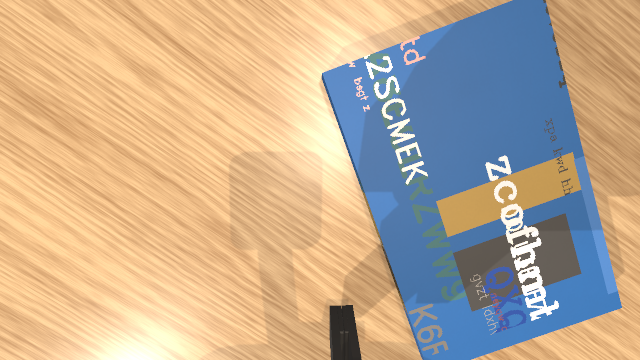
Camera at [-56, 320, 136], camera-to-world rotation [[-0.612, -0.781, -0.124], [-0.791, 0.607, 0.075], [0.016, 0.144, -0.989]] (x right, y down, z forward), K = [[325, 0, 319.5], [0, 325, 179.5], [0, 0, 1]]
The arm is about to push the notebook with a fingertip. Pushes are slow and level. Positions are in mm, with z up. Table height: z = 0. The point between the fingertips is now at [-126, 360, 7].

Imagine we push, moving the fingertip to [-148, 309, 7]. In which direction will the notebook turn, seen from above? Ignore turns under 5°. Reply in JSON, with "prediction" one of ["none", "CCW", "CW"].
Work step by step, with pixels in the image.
The push goes from [340, 321] to [467, 290].
In the image, it goes mostly right.
The center of mass is at [474, 194].
The push's line passes below the center of mass.
Pushing right, below the center of mass, turns it counterclockwise.
Answer: {"prediction": "CCW"}
